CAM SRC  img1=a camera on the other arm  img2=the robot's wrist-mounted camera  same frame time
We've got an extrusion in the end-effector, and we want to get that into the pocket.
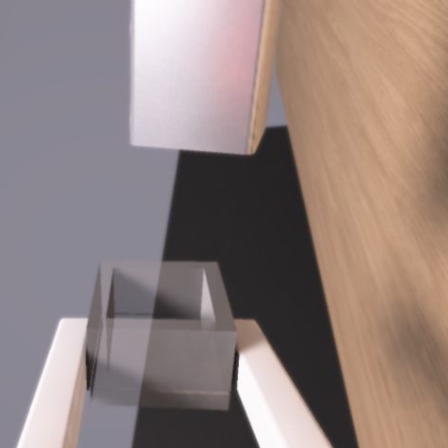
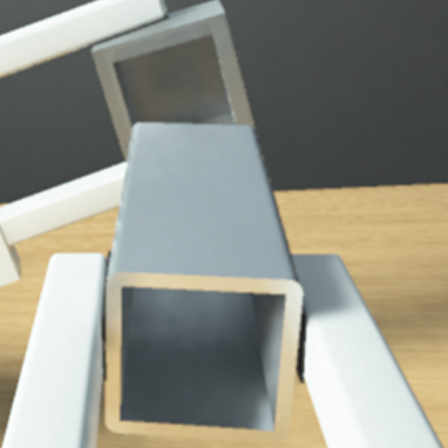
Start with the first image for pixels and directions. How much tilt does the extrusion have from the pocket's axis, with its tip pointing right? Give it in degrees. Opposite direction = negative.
-1
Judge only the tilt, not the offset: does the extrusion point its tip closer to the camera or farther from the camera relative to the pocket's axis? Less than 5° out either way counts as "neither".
neither
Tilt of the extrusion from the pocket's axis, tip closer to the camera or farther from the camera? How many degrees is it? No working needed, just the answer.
Farther, 1°
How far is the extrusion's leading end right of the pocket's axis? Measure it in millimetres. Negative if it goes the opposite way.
10
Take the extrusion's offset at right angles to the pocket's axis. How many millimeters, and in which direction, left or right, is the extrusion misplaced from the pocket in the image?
10 mm, right
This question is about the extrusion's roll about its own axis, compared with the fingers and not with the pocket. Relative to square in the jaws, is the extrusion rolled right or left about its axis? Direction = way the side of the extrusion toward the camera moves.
Left
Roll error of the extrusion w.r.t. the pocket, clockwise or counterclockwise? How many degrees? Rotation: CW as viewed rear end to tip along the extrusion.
Clockwise, 17°
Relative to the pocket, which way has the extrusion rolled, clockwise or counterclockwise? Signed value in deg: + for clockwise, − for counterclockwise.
17
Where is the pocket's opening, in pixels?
[159, 291]
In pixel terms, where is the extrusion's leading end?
[200, 135]
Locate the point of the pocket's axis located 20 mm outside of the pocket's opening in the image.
[160, 231]
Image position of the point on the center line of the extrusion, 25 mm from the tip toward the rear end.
[208, 29]
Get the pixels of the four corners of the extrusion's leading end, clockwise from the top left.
[127, 145], [161, 119], [266, 126], [253, 155]
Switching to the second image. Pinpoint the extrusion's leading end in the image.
[191, 181]
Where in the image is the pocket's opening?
[175, 96]
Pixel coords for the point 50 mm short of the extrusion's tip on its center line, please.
[195, 278]
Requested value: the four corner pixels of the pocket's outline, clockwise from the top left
[112, 62], [212, 34], [238, 130], [140, 156]
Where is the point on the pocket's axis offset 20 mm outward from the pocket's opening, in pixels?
[177, 114]
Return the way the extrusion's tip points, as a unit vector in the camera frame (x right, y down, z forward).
[0.11, -0.33, 0.94]
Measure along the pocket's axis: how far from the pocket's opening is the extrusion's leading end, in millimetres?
48 mm
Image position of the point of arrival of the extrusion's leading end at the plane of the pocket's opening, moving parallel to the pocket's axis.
[185, 127]
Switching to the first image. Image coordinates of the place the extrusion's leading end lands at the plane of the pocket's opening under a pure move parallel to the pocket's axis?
[191, 291]
